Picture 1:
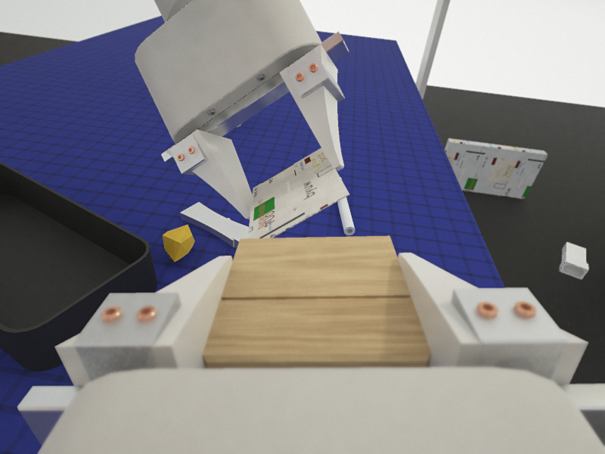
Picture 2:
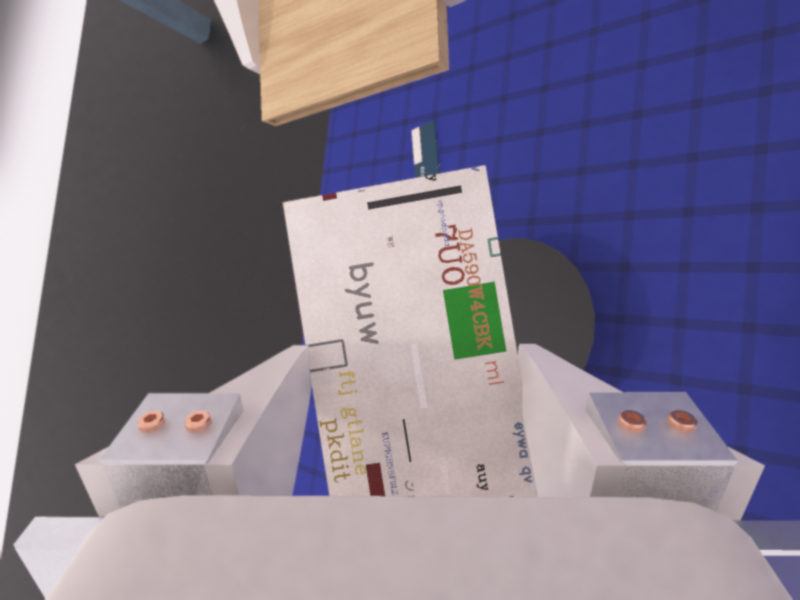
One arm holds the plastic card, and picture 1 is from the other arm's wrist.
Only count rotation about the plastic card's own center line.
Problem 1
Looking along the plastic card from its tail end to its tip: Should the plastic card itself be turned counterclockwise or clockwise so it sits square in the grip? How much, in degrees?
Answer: 2.7 deg clockwise

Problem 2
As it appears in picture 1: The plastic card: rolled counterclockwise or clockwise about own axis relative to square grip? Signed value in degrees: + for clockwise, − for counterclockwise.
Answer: 2.7

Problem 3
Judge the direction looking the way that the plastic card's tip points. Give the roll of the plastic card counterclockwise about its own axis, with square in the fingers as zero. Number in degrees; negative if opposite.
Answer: 2.7
